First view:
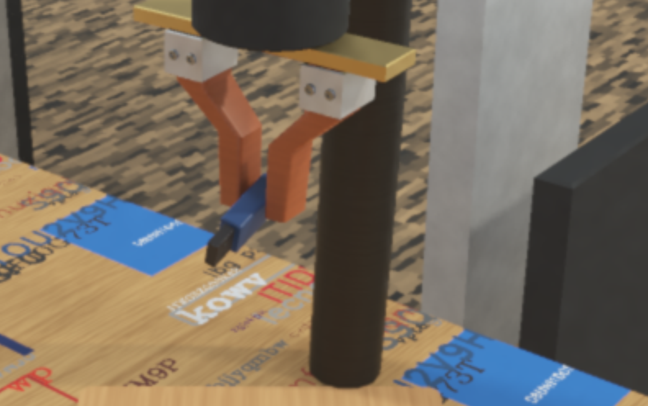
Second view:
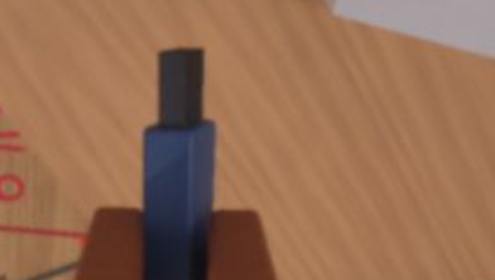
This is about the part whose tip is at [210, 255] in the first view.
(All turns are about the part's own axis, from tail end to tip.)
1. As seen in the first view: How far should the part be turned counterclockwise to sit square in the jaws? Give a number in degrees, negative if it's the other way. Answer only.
17
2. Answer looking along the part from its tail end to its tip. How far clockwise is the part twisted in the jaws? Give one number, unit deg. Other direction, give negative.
-17
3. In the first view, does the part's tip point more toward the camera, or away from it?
toward
